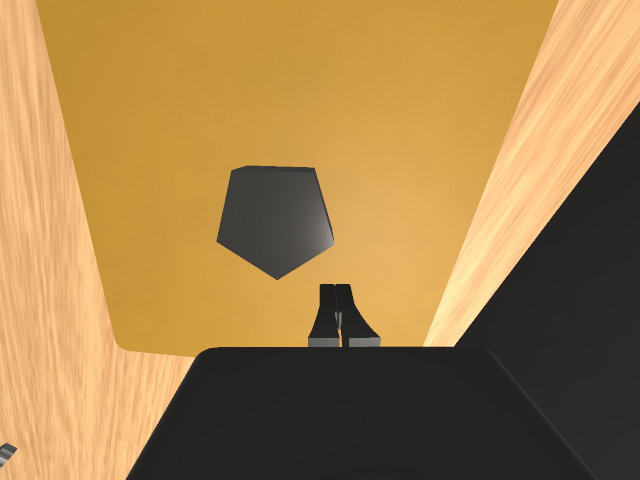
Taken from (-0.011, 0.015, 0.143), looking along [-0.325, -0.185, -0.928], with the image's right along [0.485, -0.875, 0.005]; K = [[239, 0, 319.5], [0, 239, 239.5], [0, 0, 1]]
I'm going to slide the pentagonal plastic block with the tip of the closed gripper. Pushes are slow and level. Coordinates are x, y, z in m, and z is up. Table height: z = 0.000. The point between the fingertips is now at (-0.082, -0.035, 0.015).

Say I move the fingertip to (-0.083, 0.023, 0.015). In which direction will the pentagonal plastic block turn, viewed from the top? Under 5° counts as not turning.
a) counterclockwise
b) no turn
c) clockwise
c

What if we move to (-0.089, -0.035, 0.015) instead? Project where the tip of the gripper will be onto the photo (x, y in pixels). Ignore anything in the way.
(329, 300)

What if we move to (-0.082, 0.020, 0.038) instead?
(241, 272)

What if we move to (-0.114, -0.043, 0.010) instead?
(320, 325)

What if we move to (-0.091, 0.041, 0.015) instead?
(213, 249)
